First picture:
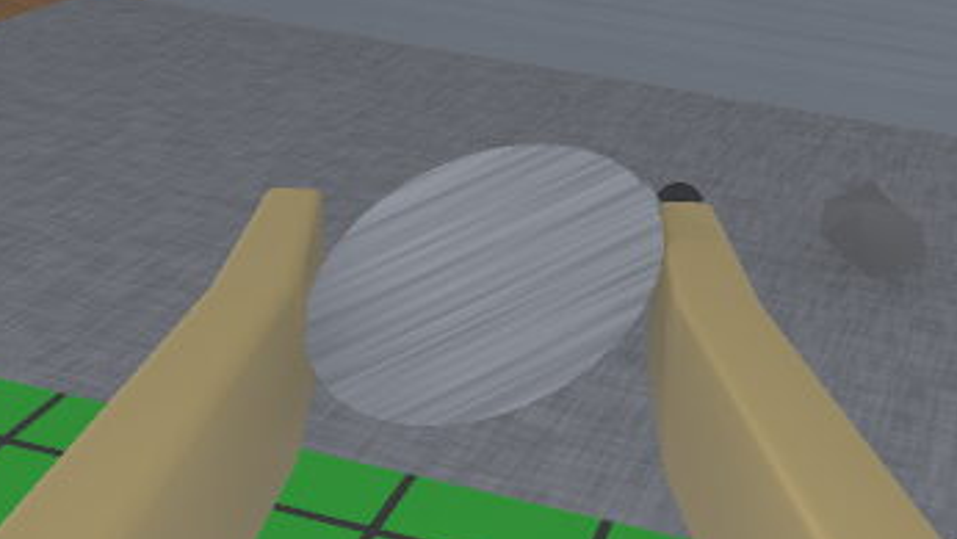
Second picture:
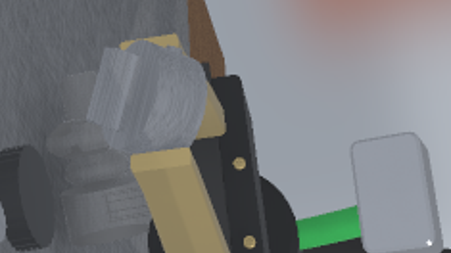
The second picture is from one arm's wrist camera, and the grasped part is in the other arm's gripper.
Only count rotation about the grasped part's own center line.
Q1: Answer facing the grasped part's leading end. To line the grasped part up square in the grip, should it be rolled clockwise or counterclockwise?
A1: Counterclockwise

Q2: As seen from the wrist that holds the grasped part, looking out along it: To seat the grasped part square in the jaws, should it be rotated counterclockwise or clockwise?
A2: Clockwise

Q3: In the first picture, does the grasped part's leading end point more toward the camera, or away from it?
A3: Away
